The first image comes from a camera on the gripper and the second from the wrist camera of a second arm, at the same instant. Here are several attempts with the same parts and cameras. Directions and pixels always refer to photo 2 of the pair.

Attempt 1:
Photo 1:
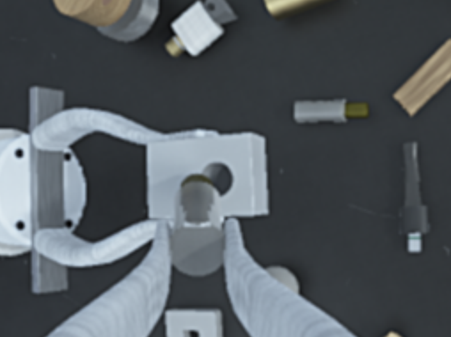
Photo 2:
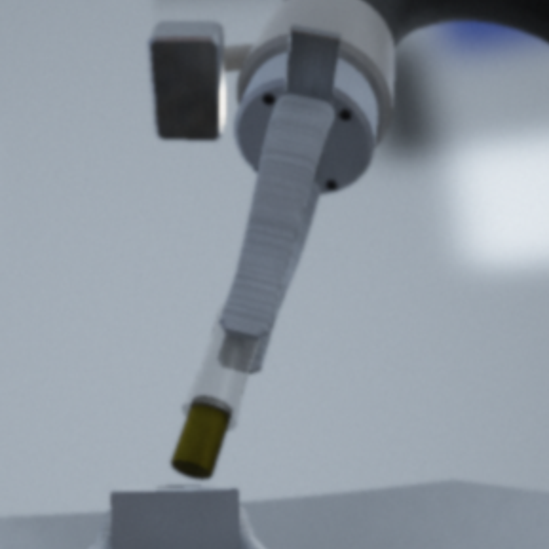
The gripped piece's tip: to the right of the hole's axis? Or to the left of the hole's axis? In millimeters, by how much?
right, 3 mm

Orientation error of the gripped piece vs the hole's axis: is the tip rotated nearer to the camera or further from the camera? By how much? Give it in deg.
nearer, 23 deg

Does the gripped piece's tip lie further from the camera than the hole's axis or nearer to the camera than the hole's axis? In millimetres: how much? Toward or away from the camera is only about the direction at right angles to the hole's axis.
nearer, 5 mm
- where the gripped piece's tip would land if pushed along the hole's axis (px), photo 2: (191, 486)

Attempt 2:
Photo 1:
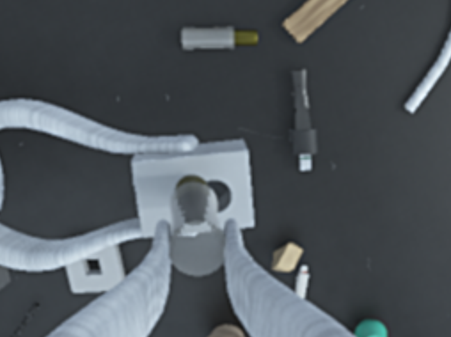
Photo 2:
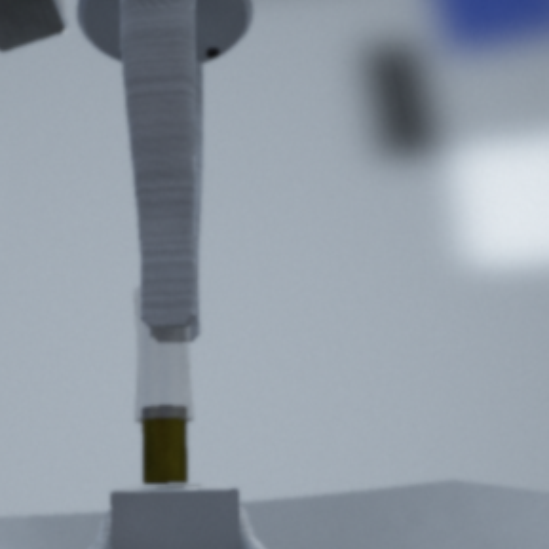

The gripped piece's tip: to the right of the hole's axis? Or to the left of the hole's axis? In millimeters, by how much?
left, 3 mm

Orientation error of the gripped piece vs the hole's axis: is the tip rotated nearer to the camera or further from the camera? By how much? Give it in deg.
nearer, 2 deg

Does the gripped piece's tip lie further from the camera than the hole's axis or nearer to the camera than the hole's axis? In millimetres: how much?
nearer, 7 mm
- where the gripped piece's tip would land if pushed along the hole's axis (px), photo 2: (165, 487)
